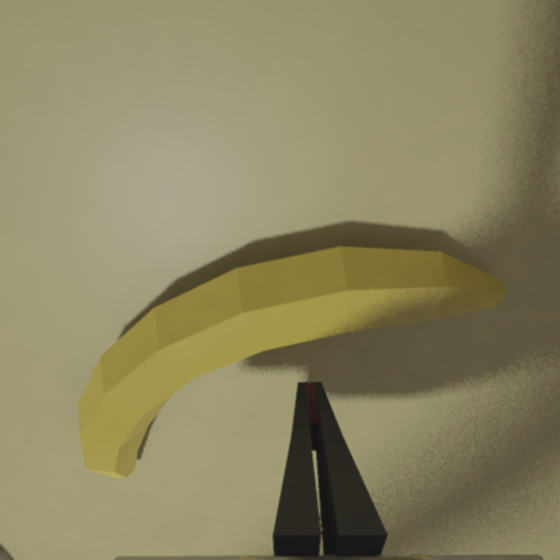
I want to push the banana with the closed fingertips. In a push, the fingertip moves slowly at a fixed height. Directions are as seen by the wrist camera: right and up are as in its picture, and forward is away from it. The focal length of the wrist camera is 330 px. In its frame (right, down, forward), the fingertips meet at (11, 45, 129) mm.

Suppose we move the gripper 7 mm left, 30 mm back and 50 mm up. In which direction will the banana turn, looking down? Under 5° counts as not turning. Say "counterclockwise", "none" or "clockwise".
counterclockwise

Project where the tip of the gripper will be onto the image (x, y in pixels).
(295, 263)

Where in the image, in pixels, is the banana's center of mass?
(210, 356)

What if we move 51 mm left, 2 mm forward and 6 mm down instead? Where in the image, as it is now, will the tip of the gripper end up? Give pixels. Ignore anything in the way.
(180, 407)

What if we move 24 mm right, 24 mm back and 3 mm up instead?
(390, 411)
